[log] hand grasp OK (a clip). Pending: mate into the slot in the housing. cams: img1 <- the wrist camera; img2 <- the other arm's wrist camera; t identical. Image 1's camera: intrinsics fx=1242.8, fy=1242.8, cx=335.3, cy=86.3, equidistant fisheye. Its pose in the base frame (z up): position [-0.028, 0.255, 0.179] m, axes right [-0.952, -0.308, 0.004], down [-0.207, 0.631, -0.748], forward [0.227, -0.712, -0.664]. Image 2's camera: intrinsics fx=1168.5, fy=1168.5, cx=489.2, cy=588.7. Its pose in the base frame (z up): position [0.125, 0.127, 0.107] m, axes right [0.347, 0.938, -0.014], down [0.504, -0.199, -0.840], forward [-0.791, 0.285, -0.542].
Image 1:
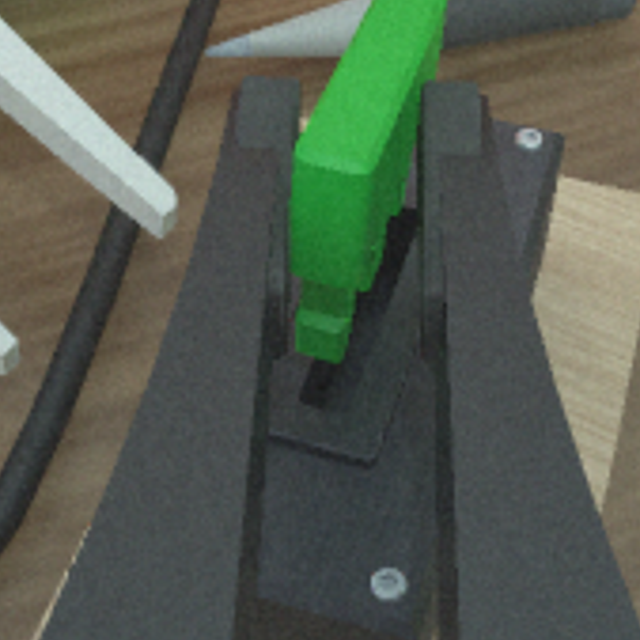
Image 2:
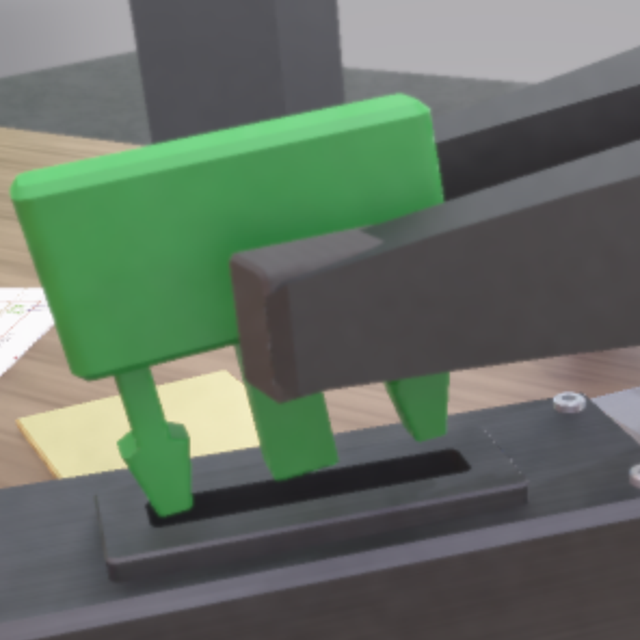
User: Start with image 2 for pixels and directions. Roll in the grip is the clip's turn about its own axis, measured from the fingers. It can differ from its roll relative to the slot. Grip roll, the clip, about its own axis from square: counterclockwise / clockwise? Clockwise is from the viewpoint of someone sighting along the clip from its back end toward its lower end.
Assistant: Clockwise
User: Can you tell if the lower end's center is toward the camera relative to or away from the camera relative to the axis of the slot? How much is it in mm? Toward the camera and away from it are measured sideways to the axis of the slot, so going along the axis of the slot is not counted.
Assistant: Toward, 2 mm
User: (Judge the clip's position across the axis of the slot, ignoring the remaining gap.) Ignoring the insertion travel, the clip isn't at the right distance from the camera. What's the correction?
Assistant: Move it farther from the camera.
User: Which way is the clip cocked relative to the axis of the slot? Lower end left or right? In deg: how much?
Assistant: Right, 7°
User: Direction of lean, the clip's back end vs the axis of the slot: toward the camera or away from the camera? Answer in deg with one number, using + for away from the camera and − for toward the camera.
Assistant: 1
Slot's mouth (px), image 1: (364, 300)
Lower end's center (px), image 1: (353, 271)
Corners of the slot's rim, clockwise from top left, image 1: (379, 199), (424, 210), (346, 416), (295, 402)
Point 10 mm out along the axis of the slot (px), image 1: (365, 254)
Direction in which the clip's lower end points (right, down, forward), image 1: [-0.08, 0.80, 0.59]
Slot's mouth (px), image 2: (312, 485)
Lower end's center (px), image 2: (301, 464)
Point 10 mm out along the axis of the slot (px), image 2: (304, 408)
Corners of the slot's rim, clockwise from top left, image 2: (143, 501), (456, 447), (474, 470), (150, 529)
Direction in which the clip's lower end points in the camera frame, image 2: [0.13, 0.84, 0.53]
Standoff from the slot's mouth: 4 mm
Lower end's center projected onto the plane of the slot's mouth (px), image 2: (305, 495)
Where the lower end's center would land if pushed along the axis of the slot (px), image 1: (352, 289)
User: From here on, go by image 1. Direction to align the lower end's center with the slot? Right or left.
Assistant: Right
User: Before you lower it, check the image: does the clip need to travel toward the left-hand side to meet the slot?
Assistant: No
